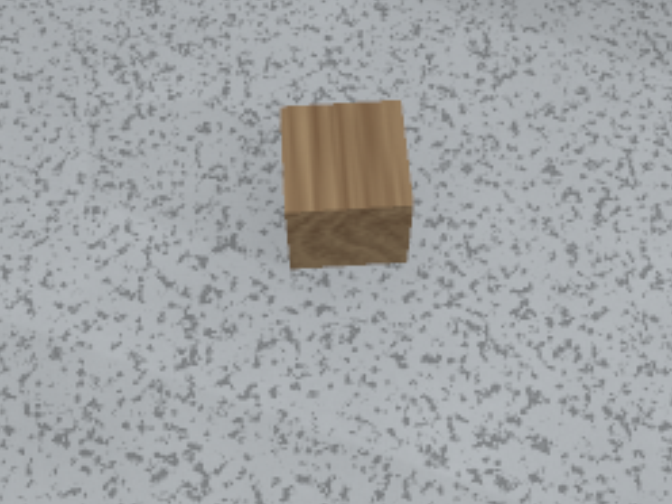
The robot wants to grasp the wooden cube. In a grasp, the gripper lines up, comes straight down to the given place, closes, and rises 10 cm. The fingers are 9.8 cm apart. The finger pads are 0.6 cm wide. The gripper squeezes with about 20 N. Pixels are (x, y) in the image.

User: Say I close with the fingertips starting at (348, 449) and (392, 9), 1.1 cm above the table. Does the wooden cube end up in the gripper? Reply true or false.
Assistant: true
